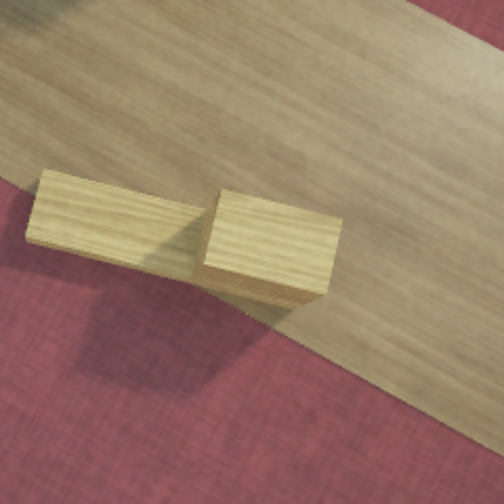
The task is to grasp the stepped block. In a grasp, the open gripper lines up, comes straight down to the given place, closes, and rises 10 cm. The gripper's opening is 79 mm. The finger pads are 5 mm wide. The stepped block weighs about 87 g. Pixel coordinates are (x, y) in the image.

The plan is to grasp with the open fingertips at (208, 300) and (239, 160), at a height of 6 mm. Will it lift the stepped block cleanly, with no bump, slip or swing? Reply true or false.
true
